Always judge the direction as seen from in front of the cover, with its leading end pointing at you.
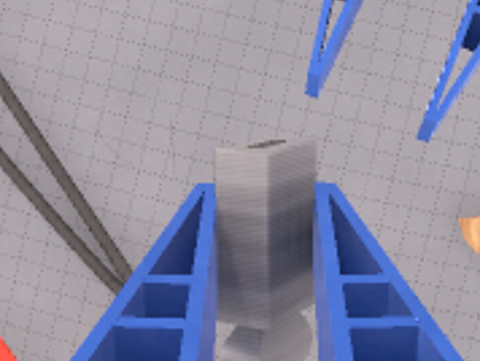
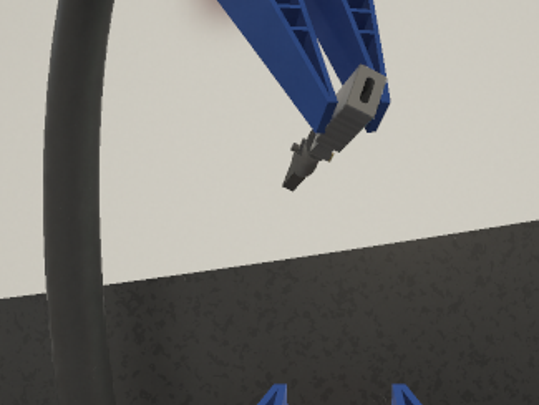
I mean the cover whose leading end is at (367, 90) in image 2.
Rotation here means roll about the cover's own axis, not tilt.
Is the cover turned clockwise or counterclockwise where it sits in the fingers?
clockwise

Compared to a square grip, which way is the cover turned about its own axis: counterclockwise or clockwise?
clockwise
